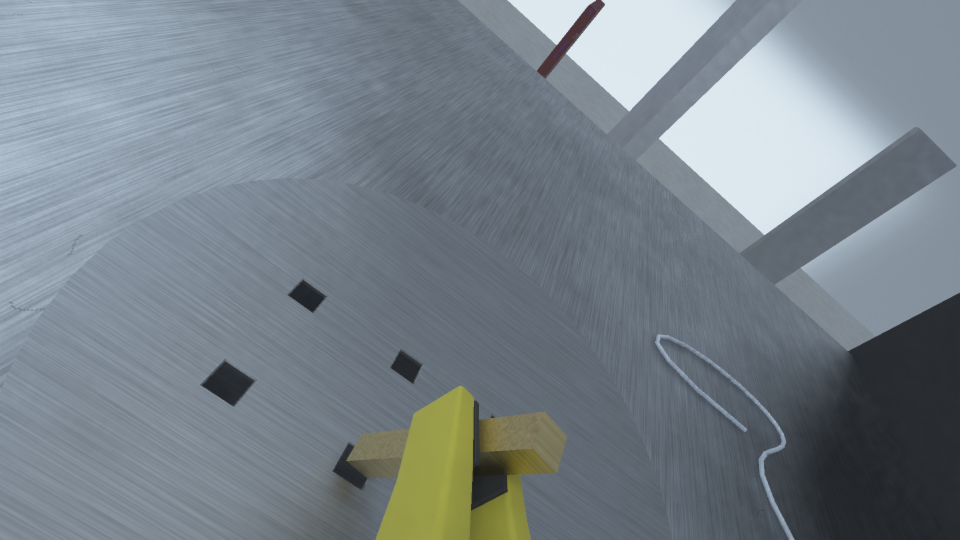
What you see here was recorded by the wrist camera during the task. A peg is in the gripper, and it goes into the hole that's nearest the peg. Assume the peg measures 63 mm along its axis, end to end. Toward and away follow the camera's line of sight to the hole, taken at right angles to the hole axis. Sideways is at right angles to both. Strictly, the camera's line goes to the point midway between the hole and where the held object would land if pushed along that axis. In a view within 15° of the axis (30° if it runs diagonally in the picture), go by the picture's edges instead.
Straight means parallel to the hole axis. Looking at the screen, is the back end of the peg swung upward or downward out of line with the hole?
downward

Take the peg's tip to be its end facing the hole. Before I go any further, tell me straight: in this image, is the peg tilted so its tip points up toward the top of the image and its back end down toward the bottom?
Yes

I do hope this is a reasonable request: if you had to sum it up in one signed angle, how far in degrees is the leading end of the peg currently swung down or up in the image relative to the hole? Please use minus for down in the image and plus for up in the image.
+20.0°

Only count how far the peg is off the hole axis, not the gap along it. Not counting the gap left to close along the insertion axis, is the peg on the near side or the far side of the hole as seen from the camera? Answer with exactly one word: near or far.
far

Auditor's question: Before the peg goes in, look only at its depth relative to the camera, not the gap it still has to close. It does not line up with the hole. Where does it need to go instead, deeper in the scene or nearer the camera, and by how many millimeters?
Nearer the camera, 1.3 mm
